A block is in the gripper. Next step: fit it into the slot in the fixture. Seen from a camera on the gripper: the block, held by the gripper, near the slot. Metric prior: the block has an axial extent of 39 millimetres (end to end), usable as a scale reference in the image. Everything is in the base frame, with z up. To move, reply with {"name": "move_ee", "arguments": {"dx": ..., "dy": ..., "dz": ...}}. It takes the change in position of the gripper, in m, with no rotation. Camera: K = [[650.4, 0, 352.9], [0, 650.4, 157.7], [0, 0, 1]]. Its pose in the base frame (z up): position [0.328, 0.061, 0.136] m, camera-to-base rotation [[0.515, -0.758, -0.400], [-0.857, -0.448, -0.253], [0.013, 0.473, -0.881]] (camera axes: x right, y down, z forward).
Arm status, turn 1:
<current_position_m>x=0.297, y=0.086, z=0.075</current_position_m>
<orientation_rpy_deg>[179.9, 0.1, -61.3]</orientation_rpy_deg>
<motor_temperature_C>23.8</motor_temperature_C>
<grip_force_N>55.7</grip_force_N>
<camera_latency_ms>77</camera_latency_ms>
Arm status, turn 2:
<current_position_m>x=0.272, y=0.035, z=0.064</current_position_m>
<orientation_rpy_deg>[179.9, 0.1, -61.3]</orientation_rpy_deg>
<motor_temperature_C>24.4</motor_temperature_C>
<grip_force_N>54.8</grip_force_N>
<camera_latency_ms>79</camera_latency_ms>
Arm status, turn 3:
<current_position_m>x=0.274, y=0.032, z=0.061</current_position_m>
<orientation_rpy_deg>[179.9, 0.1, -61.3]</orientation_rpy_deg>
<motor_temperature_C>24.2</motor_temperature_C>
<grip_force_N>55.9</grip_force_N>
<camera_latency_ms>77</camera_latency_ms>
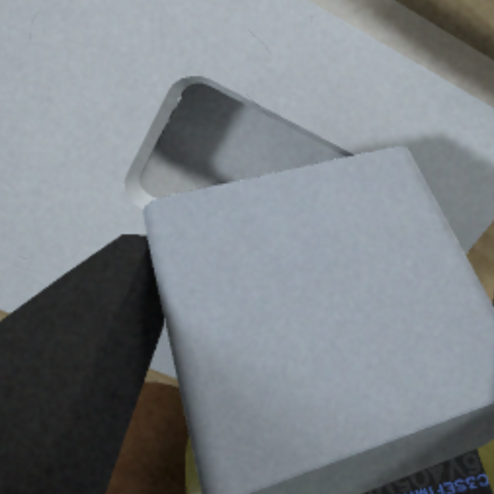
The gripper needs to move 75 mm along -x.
{"name": "move_ee", "arguments": {"dx": -0.075, "dy": 0.000, "dz": 0.000}}
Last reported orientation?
[179.9, 0.1, -61.3]
